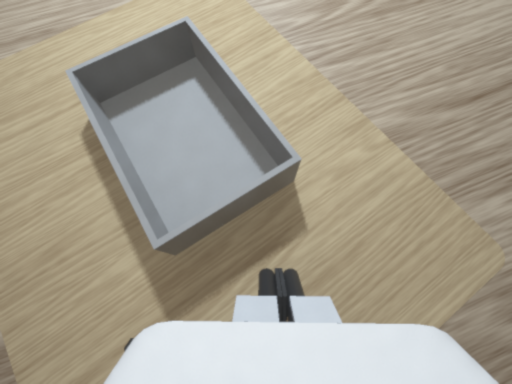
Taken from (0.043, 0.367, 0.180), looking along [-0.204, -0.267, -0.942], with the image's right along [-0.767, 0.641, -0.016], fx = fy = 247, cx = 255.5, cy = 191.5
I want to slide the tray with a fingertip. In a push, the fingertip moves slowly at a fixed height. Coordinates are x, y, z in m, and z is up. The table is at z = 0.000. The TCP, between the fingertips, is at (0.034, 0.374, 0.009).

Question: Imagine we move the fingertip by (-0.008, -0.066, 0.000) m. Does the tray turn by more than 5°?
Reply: No.
